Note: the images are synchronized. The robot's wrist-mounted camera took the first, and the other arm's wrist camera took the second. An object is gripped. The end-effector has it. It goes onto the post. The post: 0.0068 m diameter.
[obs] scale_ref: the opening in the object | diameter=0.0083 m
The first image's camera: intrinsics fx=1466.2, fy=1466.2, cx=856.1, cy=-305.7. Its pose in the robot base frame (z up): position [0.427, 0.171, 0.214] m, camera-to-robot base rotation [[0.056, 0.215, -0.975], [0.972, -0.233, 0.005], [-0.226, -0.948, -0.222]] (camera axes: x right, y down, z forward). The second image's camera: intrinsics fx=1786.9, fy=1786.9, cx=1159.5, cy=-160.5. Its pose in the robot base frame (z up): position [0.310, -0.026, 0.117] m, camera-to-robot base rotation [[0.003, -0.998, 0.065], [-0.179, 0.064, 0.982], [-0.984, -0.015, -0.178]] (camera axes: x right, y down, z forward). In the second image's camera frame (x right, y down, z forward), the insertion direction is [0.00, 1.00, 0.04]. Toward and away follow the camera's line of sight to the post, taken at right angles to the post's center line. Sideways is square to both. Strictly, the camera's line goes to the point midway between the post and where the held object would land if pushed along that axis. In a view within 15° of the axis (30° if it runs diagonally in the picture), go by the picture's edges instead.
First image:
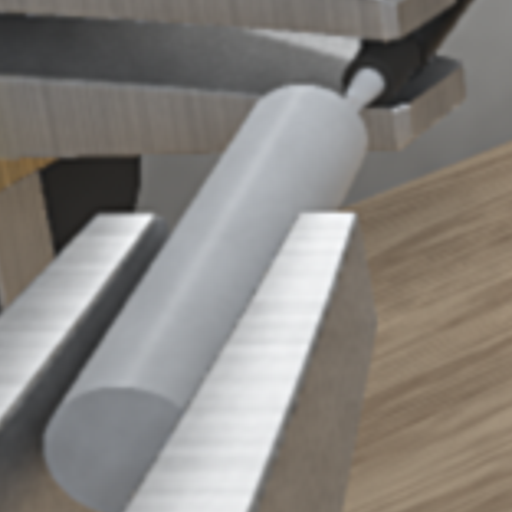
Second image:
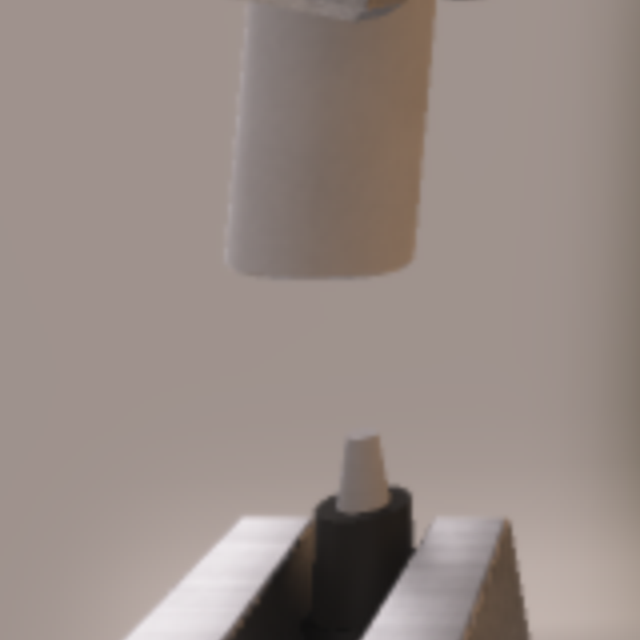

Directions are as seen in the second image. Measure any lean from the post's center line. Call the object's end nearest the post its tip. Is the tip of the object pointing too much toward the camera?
Yes
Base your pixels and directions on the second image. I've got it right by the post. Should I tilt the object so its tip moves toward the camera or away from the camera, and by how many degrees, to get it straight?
Tip away from the camera, 2.6°
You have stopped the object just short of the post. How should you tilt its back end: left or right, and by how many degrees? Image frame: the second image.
Left, 5.6°
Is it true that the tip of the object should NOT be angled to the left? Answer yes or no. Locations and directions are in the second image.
yes
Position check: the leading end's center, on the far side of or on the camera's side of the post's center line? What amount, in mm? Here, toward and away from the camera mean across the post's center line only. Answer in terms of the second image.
1.6 mm to the far side
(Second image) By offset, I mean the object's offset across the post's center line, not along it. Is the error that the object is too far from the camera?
Yes
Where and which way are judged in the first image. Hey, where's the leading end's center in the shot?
[307, 135]
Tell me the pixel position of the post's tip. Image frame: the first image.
[351, 104]
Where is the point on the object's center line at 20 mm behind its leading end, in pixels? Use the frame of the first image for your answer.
[233, 265]
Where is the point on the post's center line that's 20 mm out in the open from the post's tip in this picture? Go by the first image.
[271, 206]
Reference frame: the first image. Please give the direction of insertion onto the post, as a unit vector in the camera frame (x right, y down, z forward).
[0.05, -0.22, 0.97]
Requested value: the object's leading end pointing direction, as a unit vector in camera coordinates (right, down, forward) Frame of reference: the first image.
[-0.03, -0.28, 0.96]
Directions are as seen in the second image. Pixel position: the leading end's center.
[320, 263]
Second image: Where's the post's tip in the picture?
[362, 433]
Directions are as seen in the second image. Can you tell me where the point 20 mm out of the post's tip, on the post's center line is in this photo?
[356, 146]
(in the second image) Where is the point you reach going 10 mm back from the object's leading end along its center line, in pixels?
[333, 117]
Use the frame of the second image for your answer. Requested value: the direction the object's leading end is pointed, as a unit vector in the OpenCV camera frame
[-0.07, 1.00, -0.04]
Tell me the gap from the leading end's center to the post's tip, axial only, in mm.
11.8
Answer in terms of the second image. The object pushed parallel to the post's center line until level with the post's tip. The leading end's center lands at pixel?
[324, 431]
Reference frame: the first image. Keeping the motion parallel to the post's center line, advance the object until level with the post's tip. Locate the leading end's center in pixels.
[352, 80]
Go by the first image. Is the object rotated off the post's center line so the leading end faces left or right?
Left
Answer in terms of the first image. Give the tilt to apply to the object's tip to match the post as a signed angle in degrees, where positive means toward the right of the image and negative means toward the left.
+6.2°
